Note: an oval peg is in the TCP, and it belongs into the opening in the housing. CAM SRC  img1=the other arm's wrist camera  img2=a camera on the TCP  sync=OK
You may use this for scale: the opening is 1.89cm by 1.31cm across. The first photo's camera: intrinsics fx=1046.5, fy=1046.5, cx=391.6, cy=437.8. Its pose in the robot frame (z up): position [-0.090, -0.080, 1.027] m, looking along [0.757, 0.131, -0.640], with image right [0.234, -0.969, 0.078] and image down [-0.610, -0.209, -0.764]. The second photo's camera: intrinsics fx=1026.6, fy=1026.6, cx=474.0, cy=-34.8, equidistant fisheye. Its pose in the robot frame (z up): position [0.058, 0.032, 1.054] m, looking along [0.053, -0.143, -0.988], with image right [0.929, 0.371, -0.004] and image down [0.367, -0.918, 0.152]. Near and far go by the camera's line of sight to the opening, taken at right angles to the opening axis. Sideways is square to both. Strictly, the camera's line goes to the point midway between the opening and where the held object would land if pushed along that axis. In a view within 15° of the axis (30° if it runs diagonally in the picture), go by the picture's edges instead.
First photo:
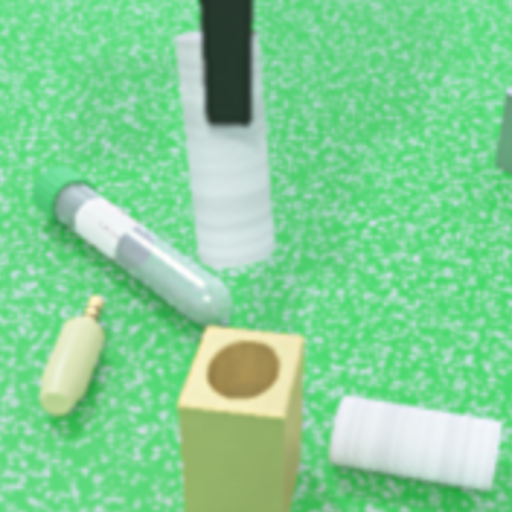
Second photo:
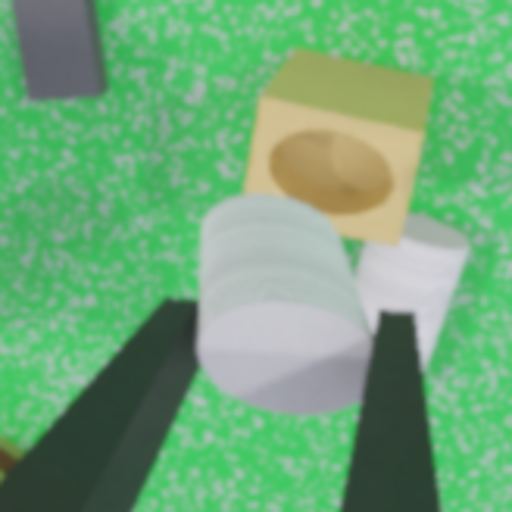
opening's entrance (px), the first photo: (244, 368)
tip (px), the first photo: (237, 251)
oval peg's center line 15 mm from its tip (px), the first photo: (228, 159)
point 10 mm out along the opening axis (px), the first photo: (243, 322)
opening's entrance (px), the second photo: (329, 174)
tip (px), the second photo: (271, 240)
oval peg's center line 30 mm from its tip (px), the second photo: (288, 344)
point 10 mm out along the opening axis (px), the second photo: (319, 199)
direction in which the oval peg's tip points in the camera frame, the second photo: [-0.24, -0.08, 0.97]
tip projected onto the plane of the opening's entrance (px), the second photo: (305, 168)
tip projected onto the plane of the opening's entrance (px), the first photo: (239, 379)

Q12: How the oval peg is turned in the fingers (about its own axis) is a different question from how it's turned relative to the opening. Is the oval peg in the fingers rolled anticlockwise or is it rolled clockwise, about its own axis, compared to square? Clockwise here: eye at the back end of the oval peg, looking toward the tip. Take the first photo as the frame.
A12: clockwise

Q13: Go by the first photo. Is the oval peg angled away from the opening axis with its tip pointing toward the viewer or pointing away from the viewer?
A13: toward

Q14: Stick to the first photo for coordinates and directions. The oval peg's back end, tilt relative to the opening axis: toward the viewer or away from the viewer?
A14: away

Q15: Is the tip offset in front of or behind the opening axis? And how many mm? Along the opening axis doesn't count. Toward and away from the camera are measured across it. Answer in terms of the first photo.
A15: in front, 3.6 mm

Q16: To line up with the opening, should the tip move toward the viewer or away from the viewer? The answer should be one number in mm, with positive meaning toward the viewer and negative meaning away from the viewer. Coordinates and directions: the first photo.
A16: -3.6

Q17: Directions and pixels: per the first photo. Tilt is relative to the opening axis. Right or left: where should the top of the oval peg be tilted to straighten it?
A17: right

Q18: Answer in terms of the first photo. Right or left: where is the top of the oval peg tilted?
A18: left
